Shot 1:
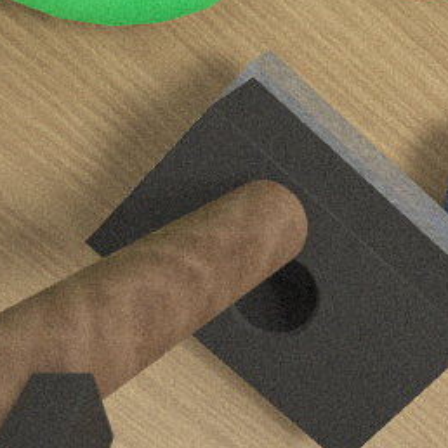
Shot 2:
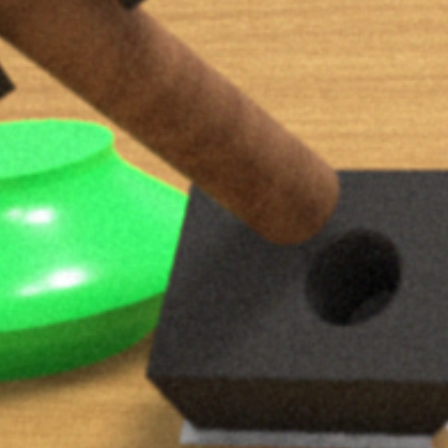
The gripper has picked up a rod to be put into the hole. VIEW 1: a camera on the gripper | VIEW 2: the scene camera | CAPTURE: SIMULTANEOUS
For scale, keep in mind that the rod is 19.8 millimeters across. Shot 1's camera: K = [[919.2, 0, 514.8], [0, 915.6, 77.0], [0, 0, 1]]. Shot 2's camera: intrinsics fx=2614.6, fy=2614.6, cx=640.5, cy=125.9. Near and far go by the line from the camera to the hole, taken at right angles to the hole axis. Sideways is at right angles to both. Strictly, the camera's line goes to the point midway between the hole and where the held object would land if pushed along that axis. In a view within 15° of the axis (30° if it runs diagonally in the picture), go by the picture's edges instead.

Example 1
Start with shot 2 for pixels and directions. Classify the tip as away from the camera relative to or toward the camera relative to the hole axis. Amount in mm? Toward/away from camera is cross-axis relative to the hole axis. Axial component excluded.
Away, 20 mm
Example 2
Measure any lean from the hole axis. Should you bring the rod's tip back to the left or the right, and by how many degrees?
The left, 10°
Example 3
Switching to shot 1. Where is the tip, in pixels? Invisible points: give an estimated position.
(268, 221)
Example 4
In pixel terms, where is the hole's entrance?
(272, 295)
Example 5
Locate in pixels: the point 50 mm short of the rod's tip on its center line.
(126, 310)
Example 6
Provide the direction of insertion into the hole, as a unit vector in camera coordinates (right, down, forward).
[0.06, -0.23, 0.97]
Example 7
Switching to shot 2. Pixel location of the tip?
(298, 202)
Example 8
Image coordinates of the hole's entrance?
(350, 278)
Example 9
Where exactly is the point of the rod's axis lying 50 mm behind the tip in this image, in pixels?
(163, 95)
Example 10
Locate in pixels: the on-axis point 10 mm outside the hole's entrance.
(333, 255)
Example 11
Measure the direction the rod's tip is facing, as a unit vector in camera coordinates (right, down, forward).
[0.40, 0.42, 0.81]
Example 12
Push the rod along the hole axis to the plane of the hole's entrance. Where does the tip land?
(304, 210)
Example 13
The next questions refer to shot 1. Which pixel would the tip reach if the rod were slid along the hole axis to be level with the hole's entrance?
(274, 215)
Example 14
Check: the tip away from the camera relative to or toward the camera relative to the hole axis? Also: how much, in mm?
Toward, 17 mm
